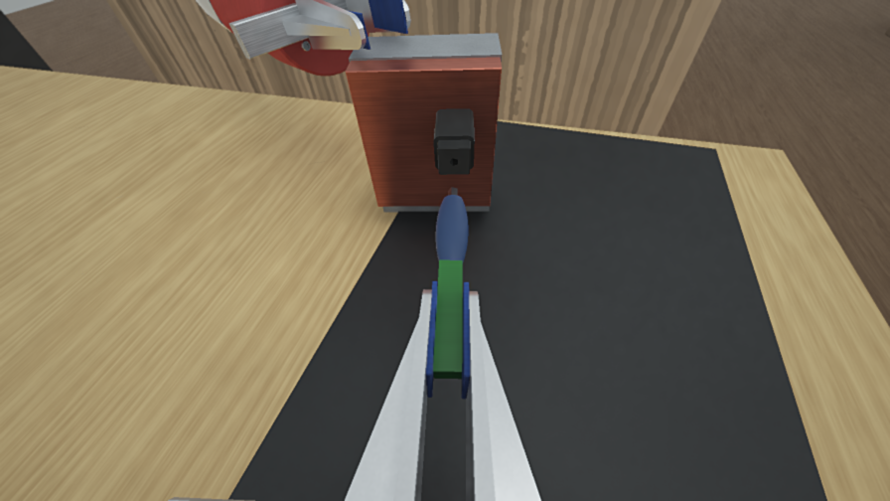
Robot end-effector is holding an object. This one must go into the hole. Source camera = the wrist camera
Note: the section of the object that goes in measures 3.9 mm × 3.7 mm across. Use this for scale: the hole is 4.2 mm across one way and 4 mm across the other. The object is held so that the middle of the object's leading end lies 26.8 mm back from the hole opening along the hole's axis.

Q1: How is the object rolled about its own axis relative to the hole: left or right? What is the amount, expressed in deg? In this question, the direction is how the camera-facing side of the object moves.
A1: Hard to tell from this view: somewhere between 10° left and 23° right. A closer look or another angle would help.
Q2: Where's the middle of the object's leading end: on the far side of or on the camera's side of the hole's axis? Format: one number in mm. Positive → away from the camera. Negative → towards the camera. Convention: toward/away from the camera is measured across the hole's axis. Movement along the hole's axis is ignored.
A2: -5
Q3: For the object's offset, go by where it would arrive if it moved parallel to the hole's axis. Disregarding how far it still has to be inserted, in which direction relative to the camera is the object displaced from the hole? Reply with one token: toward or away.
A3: toward
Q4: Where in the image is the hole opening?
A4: [453, 162]
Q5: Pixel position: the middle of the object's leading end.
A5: [453, 190]
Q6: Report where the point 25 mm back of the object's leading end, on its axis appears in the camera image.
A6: [451, 236]
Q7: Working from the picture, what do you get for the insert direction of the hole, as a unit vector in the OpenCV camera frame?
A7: [0.03, -0.76, 0.65]
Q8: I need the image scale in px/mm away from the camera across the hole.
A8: 1.8
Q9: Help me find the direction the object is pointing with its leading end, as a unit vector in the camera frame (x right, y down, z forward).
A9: [0.03, -0.76, 0.65]
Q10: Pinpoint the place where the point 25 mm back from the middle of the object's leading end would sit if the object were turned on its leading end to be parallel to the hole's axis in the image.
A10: [451, 236]
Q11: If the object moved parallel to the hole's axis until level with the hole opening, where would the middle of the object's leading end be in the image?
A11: [454, 152]
